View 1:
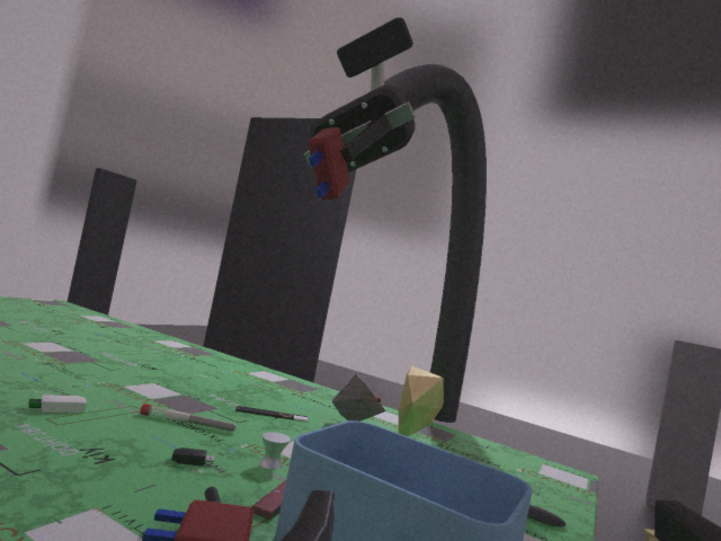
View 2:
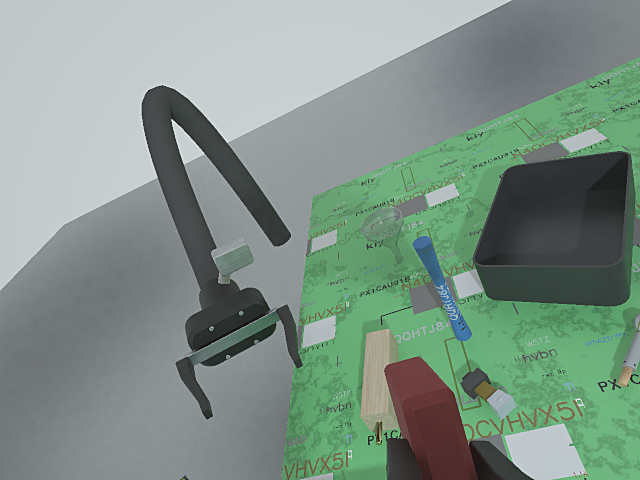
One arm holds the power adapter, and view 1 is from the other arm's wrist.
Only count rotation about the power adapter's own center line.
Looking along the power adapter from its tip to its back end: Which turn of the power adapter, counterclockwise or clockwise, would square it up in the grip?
Counterclockwise

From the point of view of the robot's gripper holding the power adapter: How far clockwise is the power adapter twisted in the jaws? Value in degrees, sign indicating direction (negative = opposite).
-17
